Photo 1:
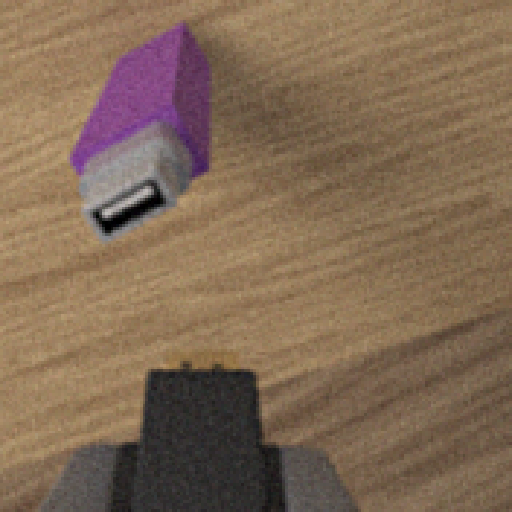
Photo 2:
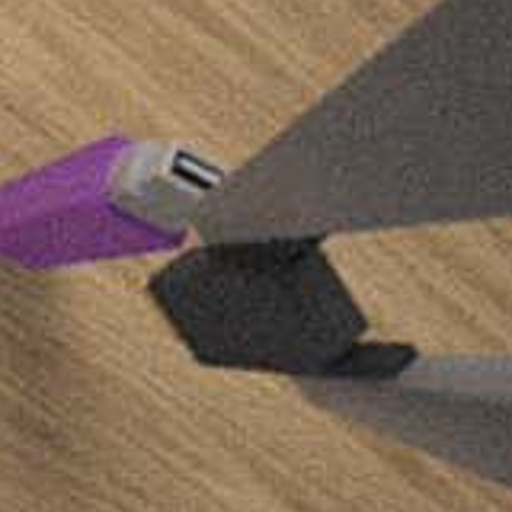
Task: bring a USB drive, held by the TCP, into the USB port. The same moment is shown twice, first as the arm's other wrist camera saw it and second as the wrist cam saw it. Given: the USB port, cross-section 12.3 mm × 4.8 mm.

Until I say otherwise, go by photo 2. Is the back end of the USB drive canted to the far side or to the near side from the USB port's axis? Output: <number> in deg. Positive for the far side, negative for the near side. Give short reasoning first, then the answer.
Tip at (165, 307)
50 mm back along its center line: (317, 304)
If it were straight, that would be at (317, 304)
The difference has a component of 0.0 px to the far side
At about 6.83 px/mm, that's 0.0 / 6.83 = 0.0 mm
Its back end leans asin(0.0 / 50) = 0° that way
=> 0

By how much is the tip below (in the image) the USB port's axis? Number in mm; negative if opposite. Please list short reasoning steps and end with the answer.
Tip at (165, 307), USB port at (202, 176)
Gap along the axis ≈ 10.1 mm
Pushed straight in, it lands at (143, 308)
Its miss has a component of 121.0 px toward the bottom of the picture
Scale that way ≈ 5.57 px/mm
Offset = 121.0 / 5.57 = 21.7 mm
=> +21.7

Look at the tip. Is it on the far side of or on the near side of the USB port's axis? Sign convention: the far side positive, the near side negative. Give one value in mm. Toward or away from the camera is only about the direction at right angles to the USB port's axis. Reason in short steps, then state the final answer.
Photo 2: tip at (165, 307), USB port at (202, 176)
Photo 1: tip at (202, 361), USB port at (129, 207)
Let g be the gap along the axis, d the offset away from photo 2's camera, and s the offset downward in photo 2
s ≈ 21.7 mm
In photo 2 it looks -12.0 mm out along the axis: 0.43 g + 0.89 d - 0.11 s = -12.0
In photo 1 it looks 22.1 mm out along the axis: 0.33 g - 0.92 d + 0.21 s = 22.1
Solving: g = 9.8 mm, d = -15.5 mm
=> -15.5

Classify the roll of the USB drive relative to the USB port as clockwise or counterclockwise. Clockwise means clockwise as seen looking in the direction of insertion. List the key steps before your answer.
Across its tip, its midline runs from (146, 278) to (184, 336)
Matched to the USB port, that would run from (135, 293) to (195, 321)
So it's rolled about 30° clockwise
=> Clockwise
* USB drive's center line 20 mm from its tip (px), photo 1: (201, 424)
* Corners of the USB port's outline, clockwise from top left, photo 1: (90, 213), (153, 178), (168, 202), (105, 236)
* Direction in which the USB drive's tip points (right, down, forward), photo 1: [-0.02, -0.35, 0.94]
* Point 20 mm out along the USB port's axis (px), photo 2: (252, 161)
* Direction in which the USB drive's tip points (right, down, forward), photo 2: [-0.41, 0.02, 0.91]
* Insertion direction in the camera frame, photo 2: [-0.41, 0.02, 0.91]
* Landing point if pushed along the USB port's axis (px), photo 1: (202, 335)

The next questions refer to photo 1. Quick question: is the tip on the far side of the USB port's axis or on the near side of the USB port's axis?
Far side

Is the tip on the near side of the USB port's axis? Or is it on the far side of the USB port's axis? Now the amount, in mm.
Far side, 22.2 mm
